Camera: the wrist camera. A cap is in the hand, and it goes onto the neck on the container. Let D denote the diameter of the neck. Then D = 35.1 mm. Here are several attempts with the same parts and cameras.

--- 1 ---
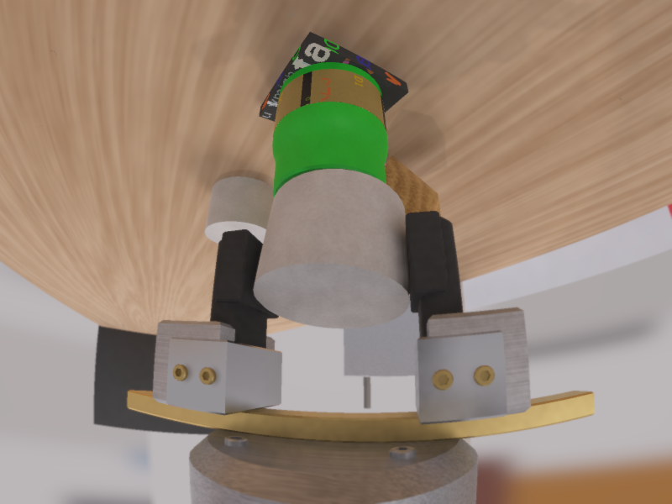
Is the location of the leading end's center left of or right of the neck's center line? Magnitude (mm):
2.5 mm right
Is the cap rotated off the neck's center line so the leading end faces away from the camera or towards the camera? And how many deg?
12 deg away
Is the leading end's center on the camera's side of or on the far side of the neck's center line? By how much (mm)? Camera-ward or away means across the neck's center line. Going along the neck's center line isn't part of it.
1.1 mm to the camera's side
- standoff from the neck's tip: 6.7 mm

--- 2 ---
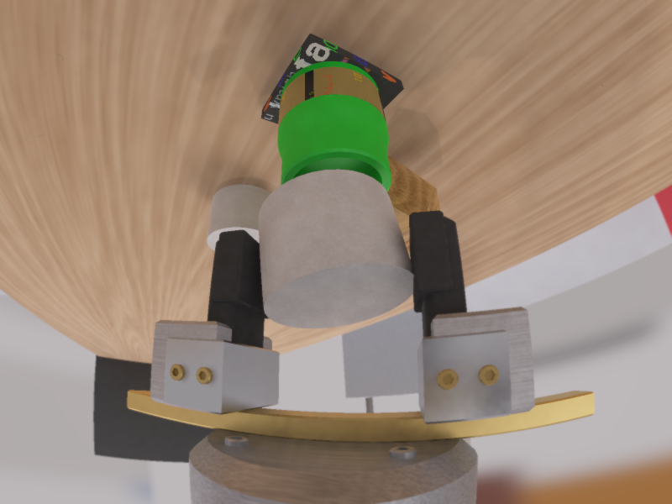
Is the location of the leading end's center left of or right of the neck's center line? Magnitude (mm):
4.0 mm left
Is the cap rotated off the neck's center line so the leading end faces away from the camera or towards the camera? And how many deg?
6 deg away
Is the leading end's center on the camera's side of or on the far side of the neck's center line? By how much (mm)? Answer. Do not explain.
1.0 mm to the camera's side
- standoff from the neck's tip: 11.2 mm

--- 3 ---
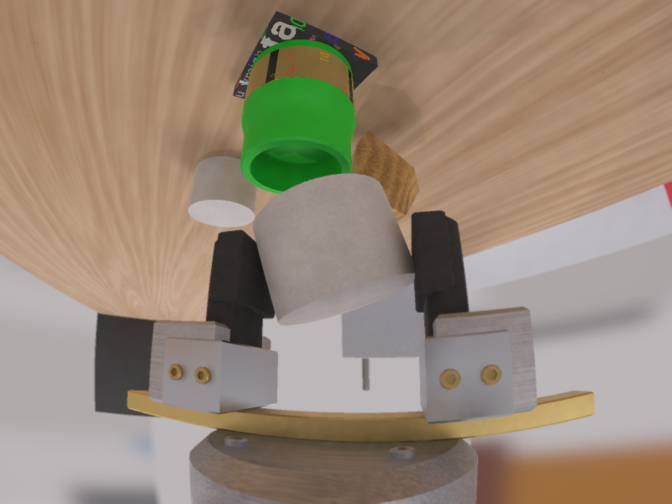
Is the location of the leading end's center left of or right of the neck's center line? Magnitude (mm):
7.3 mm right
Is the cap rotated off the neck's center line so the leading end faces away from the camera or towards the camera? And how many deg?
3 deg away
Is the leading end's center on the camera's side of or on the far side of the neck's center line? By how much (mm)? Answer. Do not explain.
1.6 mm to the camera's side
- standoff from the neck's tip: 14.7 mm

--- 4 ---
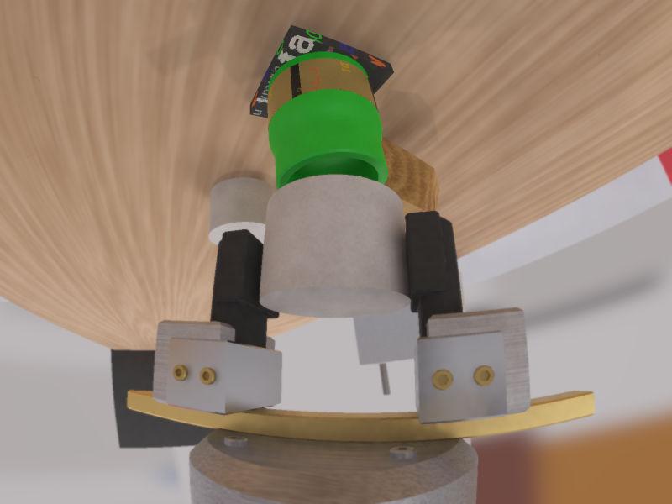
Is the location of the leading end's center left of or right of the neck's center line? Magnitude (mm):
0.6 mm left
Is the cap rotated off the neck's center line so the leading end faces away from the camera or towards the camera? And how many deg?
3 deg away
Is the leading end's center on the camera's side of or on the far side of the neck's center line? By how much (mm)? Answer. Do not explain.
2.4 mm to the camera's side
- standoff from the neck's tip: 10.8 mm

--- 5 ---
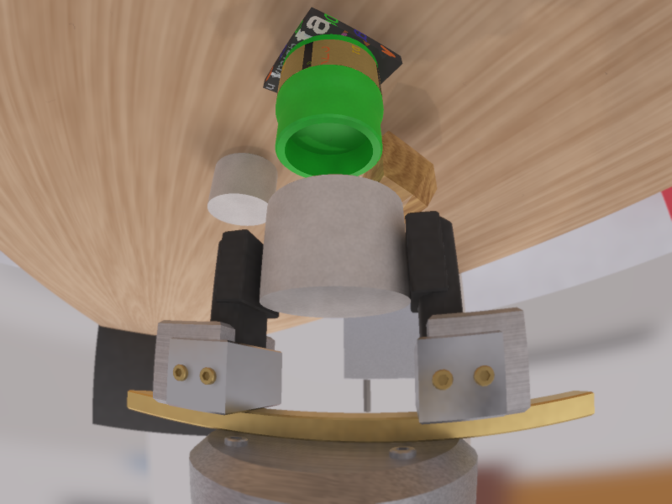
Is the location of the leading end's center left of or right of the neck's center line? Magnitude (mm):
2.1 mm right
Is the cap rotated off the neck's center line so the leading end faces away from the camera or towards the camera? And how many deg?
0 deg
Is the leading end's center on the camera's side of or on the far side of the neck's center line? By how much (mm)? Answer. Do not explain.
0.6 mm to the camera's side
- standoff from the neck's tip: 22.2 mm

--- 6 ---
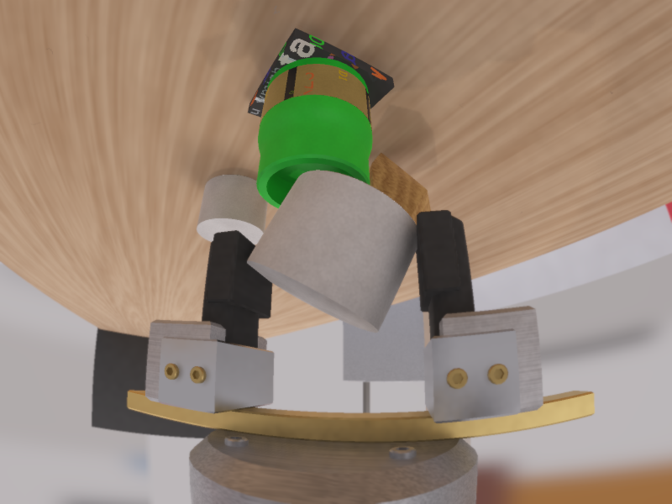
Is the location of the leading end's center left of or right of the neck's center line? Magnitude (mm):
13.0 mm right
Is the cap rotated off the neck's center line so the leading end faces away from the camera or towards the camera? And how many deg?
4 deg towards
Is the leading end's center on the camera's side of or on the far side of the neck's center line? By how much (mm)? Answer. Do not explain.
3.0 mm to the camera's side
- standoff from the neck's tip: 9.6 mm

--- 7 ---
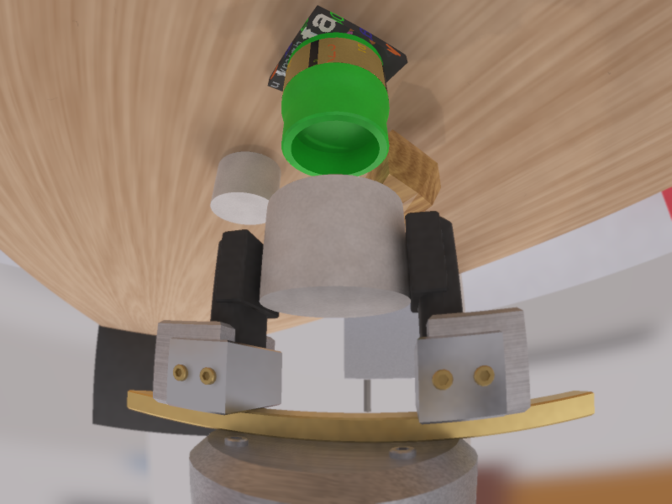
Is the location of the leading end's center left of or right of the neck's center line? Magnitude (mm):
0.0 mm
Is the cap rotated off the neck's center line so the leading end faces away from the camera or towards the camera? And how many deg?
0 deg
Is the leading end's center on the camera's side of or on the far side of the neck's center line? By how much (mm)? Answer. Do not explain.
0.0 mm
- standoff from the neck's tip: 22.6 mm

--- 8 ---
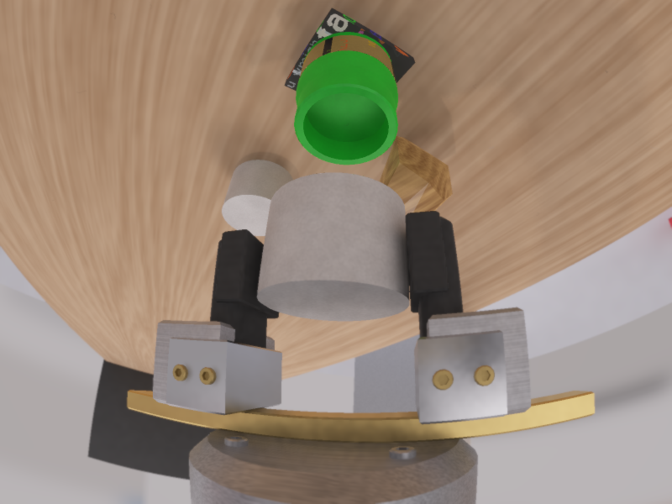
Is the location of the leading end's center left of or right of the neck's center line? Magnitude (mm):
1.4 mm left
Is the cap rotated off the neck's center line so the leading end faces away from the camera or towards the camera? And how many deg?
7 deg towards
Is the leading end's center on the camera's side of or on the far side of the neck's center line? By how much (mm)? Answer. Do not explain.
7.4 mm to the far side
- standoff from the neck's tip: 30.6 mm
